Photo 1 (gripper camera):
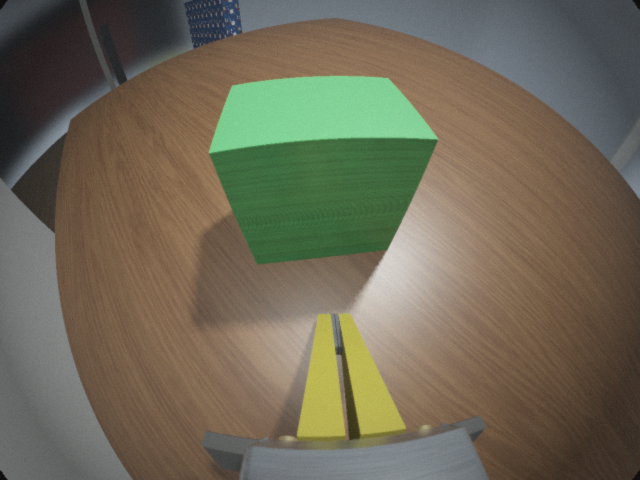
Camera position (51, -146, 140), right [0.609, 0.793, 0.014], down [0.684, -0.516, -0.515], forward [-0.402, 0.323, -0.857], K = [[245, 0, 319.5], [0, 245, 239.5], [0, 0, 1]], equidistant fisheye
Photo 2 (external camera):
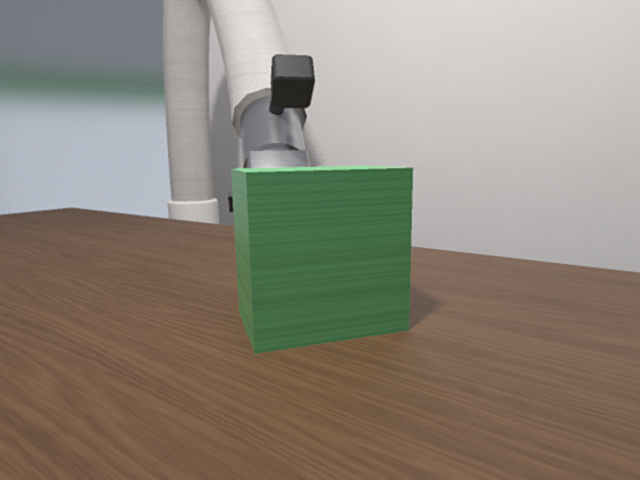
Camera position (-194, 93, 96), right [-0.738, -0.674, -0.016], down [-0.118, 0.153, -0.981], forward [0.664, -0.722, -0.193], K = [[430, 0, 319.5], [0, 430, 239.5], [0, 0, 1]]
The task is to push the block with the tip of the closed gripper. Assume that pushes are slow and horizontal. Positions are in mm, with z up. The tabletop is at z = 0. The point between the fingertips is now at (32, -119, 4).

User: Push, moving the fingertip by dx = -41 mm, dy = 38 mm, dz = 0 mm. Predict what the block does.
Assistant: It slides, and turns counterclockwise by about 10° (seen from above).
